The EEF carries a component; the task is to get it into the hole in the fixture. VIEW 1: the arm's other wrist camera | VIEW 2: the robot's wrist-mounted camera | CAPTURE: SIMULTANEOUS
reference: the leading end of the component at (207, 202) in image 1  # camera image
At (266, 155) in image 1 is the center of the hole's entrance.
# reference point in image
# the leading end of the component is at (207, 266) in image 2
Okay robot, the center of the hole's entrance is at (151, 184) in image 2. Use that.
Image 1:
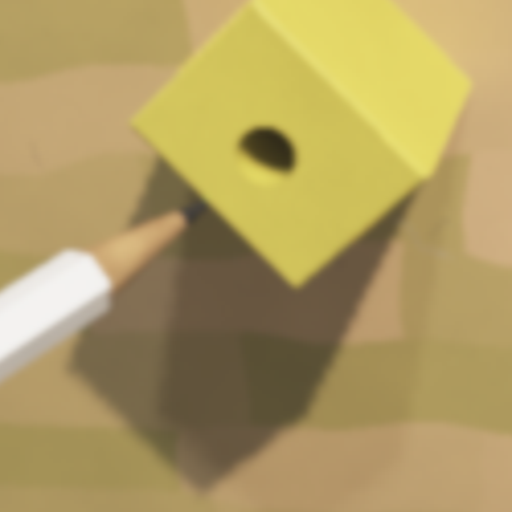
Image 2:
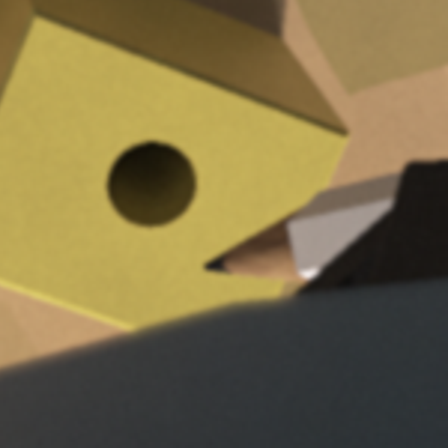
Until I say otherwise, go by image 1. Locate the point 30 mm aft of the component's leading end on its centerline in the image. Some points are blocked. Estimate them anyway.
(30, 317)

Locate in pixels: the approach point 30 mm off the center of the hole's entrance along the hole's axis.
(207, 237)

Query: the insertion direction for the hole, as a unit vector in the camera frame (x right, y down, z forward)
[0.27, -0.41, 0.87]

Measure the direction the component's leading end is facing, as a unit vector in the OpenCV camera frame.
[0.70, -0.48, 0.52]

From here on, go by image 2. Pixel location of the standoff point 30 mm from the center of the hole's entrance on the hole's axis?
(190, 279)

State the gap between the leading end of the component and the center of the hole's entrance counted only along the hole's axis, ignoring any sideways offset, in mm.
23.3 mm

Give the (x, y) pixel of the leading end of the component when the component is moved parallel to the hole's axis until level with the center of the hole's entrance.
(176, 194)

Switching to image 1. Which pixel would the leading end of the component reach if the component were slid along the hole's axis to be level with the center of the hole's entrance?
(253, 141)

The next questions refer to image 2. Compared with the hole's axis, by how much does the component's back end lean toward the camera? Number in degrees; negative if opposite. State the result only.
14

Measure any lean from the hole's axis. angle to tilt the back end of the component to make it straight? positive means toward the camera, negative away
-14°

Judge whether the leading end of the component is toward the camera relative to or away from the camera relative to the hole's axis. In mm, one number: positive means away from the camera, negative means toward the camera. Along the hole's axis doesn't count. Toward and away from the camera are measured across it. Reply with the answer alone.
2.0

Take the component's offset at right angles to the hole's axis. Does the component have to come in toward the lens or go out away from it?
in

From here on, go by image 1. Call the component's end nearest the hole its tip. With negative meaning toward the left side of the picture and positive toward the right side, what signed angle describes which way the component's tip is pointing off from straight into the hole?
+30°

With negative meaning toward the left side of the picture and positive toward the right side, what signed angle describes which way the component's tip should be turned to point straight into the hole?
-30°

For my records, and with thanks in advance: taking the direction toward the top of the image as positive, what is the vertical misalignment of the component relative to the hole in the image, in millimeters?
+1.9 mm
